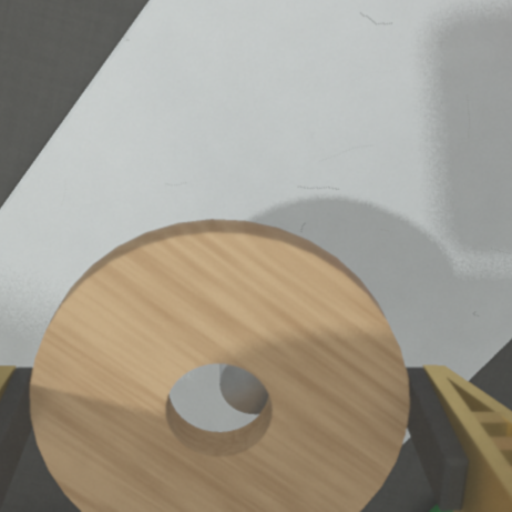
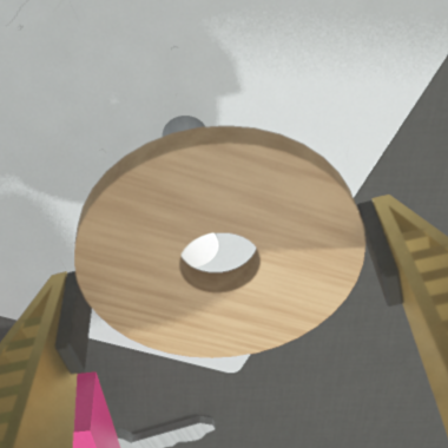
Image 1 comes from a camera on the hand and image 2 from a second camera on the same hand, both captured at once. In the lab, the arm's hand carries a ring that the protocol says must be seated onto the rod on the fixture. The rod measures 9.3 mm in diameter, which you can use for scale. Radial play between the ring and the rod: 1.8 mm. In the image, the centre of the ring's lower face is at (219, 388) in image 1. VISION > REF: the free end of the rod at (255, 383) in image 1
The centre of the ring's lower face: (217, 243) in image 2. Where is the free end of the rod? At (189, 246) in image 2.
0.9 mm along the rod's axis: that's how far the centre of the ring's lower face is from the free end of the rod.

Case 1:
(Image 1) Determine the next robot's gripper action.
Move the ring 5 mm right. Then slide it straight on.
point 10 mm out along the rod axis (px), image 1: (260, 434)
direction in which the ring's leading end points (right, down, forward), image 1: [0.01, -0.28, 0.96]
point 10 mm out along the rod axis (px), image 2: (191, 288)
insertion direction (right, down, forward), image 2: [-0.02, -0.60, 0.80]
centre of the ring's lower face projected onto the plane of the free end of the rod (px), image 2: (217, 239)
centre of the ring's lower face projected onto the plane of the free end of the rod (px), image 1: (219, 384)
